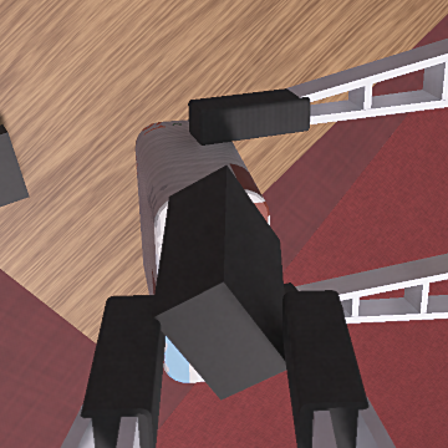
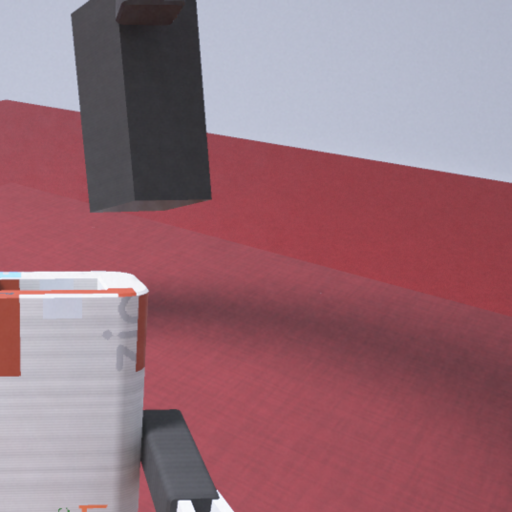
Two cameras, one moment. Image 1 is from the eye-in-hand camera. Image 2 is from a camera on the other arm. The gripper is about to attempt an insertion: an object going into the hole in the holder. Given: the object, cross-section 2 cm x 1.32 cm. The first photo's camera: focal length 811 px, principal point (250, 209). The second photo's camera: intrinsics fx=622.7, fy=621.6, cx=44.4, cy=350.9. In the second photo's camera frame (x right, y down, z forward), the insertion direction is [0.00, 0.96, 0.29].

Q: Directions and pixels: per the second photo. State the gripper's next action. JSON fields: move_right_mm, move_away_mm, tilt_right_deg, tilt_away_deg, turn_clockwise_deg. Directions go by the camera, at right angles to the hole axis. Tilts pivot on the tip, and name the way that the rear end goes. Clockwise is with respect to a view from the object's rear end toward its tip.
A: {"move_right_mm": -19.7, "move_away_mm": -3.1, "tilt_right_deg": 7, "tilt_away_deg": -11, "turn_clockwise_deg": 32}
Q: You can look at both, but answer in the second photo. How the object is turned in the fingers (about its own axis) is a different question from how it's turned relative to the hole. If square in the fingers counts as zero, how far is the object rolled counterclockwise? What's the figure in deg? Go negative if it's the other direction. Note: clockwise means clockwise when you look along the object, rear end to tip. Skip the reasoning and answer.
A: 31
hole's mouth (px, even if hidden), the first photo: (217, 269)
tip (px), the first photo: (225, 218)
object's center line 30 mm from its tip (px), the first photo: (223, 314)
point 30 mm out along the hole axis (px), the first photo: (245, 346)
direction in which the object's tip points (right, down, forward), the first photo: [-0.01, -0.51, 0.86]
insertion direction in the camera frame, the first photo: [-0.21, -0.42, 0.88]
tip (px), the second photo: (150, 206)
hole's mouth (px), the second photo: (49, 282)
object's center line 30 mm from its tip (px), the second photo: (137, 47)
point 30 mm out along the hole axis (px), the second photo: (49, 124)
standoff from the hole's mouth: 14.9 mm
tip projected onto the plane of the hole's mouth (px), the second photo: (147, 281)
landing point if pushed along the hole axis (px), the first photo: (212, 188)
